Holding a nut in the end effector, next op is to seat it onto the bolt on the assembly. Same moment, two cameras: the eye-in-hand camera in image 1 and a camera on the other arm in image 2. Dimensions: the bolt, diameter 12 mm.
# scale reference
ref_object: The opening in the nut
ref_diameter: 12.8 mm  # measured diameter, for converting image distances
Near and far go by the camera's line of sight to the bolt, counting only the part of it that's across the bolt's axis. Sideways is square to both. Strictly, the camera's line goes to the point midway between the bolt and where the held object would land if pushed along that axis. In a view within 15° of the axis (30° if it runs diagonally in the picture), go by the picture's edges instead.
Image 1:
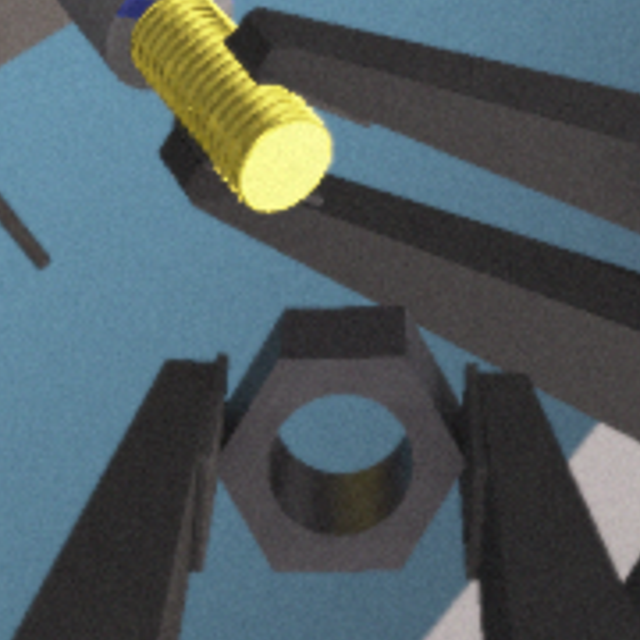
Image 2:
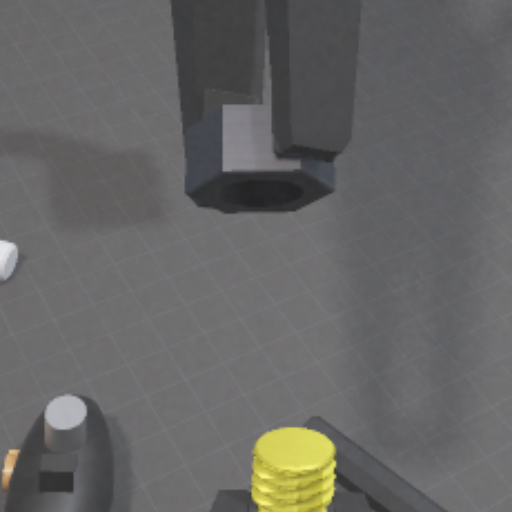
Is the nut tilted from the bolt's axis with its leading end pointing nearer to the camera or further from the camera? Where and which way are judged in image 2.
nearer

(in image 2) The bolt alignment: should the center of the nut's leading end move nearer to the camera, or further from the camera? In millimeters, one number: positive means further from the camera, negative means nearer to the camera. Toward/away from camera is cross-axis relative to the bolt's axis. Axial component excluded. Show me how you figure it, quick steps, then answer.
Image 2: leading end at (260, 193), bolt at (294, 446)
Image 1: leading end at (343, 406), bolt at (286, 166)
Let g be the gap along the axis, d the offset away from image 2's camera, and s the offset to the right in image 2
s ≈ -6.7 mm
In image 2 it looks 34.0 mm out along the axis: 0.88 g + 0.47 d + 0.01 s = 34.0
In image 1 it looks 19.7 mm out along the axis: 0.72 g - 0.64 d - 0.26 s = 19.7
Solving: g = 33.5 mm, d = 9.7 mm
Answer: -9.7

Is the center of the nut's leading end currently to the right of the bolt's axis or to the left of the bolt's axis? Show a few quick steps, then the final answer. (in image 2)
Leading end at (260, 193), bolt at (294, 446)
Gap along the axis ≈ 33.5 mm
Pushed straight on, it lands at (250, 412)
Its miss has a component of 46.1 px to the left
Scale that way ≈ 6.86 px/mm
Offset = 46.1 / 6.86 = 6.7 mm
Answer: left

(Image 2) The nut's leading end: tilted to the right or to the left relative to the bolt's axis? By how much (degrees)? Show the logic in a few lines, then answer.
Leading end at (260, 193)
10 mm back along its center line: (260, 129)
If it were straight, that would be at (263, 127)
The difference has a component of 4.3 px to the left
At about 6.7 px/mm, that's 4.3 / 6.7 = 0.6 mm
Its tail end leans asin(0.6 / 10) = 3° that way, so its leading end points to the right
Answer: right, 3°
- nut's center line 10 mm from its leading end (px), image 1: (340, 464)
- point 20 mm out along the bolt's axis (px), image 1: (378, 275)
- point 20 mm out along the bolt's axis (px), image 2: (301, 309)
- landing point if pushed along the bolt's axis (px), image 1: (188, 200)
